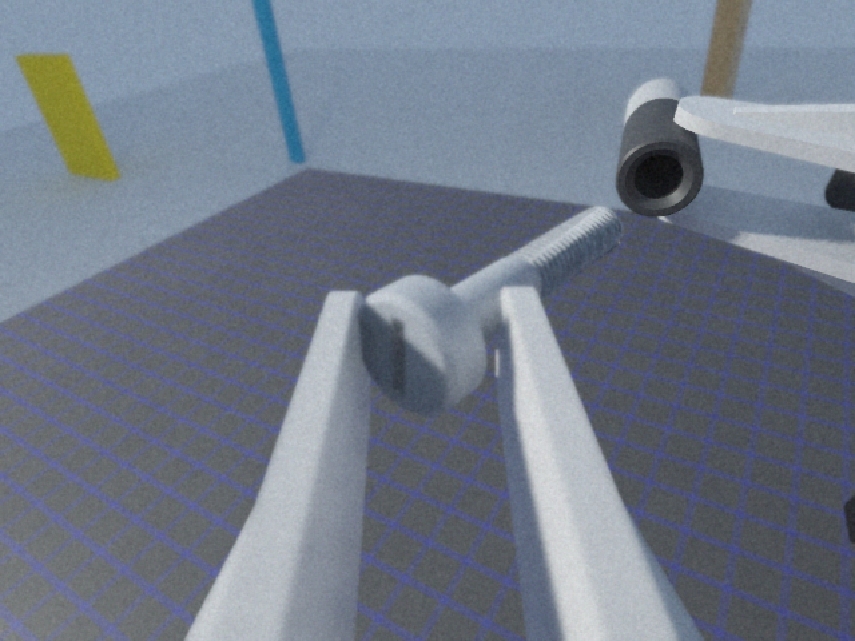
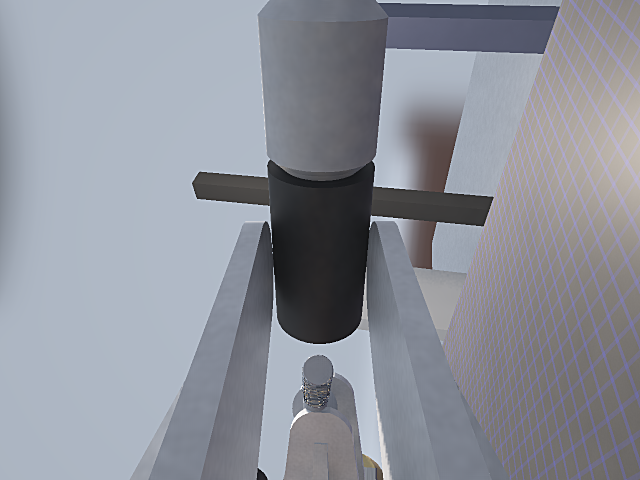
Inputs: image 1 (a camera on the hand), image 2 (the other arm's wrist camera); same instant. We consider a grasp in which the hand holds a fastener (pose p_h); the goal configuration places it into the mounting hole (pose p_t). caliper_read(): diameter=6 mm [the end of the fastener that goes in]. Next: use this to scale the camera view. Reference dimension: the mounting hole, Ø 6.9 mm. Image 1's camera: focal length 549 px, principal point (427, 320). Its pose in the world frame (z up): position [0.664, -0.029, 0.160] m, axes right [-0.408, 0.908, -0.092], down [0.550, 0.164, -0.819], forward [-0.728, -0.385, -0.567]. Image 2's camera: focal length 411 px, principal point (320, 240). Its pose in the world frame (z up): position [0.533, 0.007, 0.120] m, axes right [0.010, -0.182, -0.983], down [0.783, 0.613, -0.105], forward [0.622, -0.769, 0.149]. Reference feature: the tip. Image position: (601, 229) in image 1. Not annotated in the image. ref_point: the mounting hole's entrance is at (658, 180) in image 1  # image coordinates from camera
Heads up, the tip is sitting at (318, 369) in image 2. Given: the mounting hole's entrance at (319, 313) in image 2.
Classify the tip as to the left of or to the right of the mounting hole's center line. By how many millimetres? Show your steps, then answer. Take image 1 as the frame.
Tip at (601, 229), mounting hole at (658, 180)
Gap along the axis ≈ 20.6 mm
Pushed straight in, it lands at (611, 170)
Its miss has a component of 47.2 px to the left
Scale that way ≈ 7.07 px/mm
Offset = 47.2 / 7.07 = 6.7 mm
Final answer: 6.7 mm left

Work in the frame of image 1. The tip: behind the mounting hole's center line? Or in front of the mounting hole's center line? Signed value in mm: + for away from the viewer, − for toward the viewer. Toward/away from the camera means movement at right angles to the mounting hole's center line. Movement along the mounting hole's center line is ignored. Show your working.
Image 1: tip at (601, 229), mounting hole at (658, 180)
Image 2: tip at (318, 369), mounting hole at (319, 313)
Let g be the gap along the axis, d the offset away from image 1's camera, and s the offset to the right in image 1
s ≈ -6.7 mm
In image 1 it looks 5.2 mm out along the axis: 0.36 g + 0.93 d + 0.1 s = 5.2
In image 2 it looks 10.2 mm out along the axis: 0.73 g + 0.14 d + 0.67 s = 10.2
Solving: g = 20.4 mm, d = -1.6 mm
Final answer: -1.6

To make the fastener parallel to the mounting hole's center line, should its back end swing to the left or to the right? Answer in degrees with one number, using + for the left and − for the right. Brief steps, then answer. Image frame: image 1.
Tip at (601, 229)
30 mm back along its center line: (445, 329)
If it were straight, that would be at (571, 388)
The difference has a component of 130.9 px to the left
At about 11.67 px/mm, that's 130.9 / 11.67 = 11.2 mm
Its back end leans asin(11.2 / 30) = 22° that way, so its tip points to the right
Final answer: -22

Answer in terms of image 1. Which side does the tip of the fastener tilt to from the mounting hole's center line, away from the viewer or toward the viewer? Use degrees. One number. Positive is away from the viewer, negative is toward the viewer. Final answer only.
6

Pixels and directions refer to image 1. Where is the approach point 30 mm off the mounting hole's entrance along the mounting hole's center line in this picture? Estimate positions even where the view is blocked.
(658, 282)

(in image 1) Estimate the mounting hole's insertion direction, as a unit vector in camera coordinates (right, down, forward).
[0.32, -0.56, 0.76]

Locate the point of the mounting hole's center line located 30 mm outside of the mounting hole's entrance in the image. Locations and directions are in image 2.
(317, 433)

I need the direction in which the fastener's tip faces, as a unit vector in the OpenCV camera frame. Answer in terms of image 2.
[0.03, -0.56, -0.83]

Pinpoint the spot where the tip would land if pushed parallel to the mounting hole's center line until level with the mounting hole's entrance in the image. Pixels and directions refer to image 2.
(318, 283)
